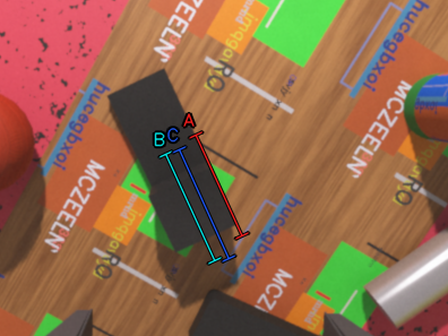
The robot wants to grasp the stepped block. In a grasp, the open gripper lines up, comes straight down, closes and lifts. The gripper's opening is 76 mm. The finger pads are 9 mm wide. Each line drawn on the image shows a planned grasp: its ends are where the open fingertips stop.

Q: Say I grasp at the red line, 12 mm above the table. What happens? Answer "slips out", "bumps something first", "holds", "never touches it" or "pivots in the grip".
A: holds
